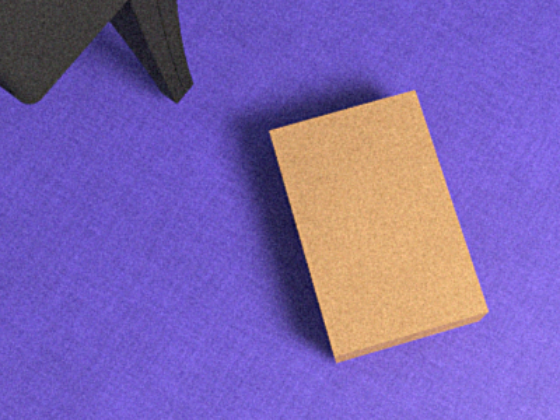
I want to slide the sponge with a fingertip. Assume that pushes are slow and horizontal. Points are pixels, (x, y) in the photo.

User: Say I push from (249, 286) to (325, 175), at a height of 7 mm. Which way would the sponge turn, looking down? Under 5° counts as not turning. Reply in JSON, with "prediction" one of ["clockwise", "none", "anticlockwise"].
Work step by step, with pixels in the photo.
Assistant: In the photo, it goes mostly up.
The center of mass is at (375, 226).
The push's line passes left of the center of mass.
Pushing up, left of the center of mass, turns it clockwise.
Answer: {"prediction": "clockwise"}
